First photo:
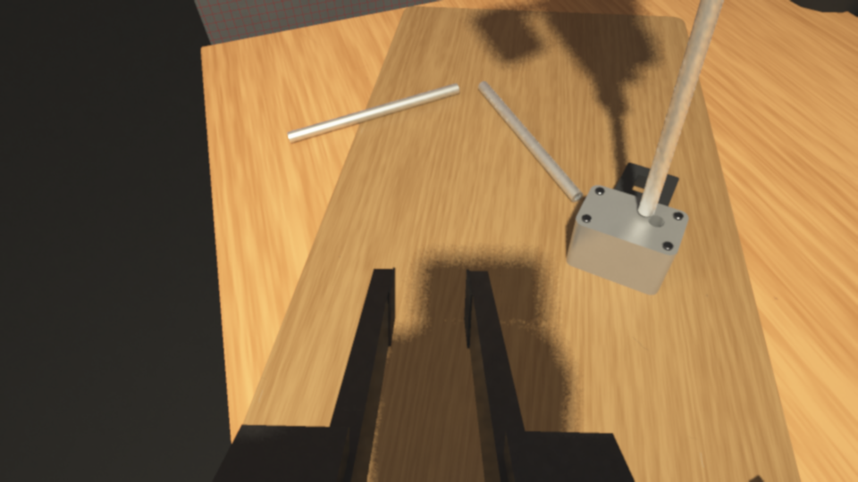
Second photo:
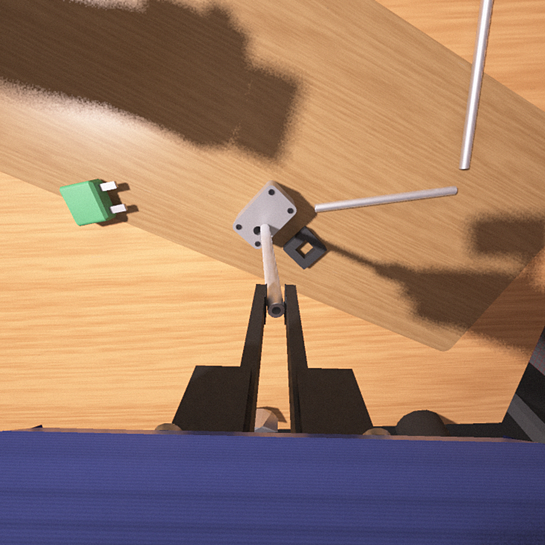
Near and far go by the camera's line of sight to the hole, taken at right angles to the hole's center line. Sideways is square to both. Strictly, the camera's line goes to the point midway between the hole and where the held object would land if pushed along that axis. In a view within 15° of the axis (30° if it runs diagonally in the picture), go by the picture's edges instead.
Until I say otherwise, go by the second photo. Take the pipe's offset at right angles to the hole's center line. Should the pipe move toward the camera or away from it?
away

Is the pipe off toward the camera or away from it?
toward

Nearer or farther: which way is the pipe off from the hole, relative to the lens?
Nearer

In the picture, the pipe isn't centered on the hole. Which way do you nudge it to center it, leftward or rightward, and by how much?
Leftward, 6 mm

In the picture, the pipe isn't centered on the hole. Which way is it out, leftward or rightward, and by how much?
Rightward, 6 mm

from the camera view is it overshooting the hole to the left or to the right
to the right

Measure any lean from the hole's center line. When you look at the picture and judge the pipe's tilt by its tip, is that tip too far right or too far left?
The tip is too far left.

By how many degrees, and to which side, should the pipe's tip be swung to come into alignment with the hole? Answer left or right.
4 degrees, right

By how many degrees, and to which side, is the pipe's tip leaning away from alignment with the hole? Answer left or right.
4 degrees, left
